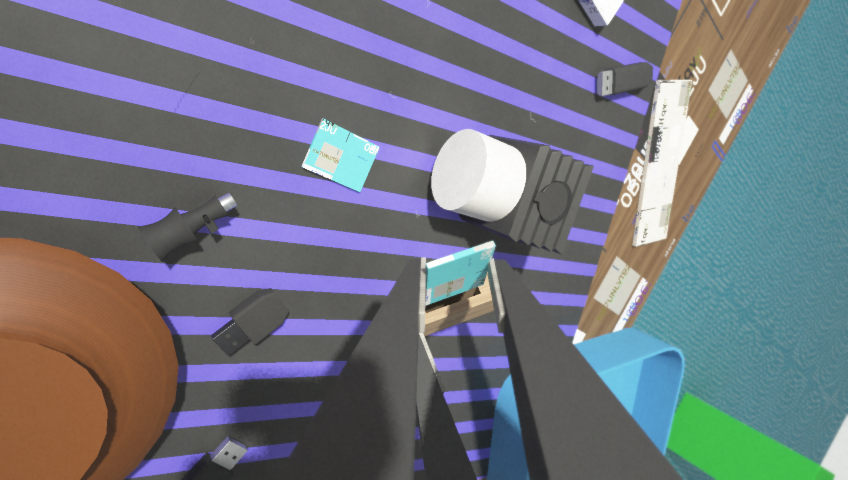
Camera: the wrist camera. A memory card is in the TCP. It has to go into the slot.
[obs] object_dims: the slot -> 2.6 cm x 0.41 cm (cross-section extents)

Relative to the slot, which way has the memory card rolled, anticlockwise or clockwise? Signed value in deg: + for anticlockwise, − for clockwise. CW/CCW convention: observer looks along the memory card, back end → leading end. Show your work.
Across its leading end, its midline runs from x=424, y=303 to x=482, y=282
Matched to the slot, that would run from x=424, y=303 to x=482, y=282
So it's rolled about 0°
So: 0
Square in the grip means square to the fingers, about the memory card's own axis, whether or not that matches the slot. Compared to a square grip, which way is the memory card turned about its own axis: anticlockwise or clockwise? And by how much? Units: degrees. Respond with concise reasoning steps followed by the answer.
Across its leading end, its midline runs from x=424, y=303 to x=482, y=282
Square in the fingers, that would run from x=422, y=292 to x=485, y=293
So it's rolled about 22° anticlockwise
So: 22° anticlockwise
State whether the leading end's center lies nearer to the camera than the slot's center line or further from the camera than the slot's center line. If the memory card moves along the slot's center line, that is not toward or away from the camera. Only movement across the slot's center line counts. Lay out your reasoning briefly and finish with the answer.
Leading end at x=453, y=292, slot at x=452, y=299
Gap along the axis ≈ 27.8 mm
Pushed straight in, it lands at x=448, y=318
Its miss has a component of 19.6 px nearer to the camera
Scale that way ≈ 2.17 px/mm
Offset = 19.6 / 2.17 = 9.0 mm
So: nearer
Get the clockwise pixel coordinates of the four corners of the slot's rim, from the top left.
x=422, y=305, x=477, y=285, x=481, y=293, x=426, y=313
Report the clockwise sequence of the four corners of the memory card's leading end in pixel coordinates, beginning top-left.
x=423, y=300, x=481, y=280, x=483, y=284, x=425, y=305
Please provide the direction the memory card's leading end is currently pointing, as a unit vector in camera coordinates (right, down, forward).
[-0.03, 0.48, 0.87]
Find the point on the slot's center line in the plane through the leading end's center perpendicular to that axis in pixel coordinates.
x=457, y=271
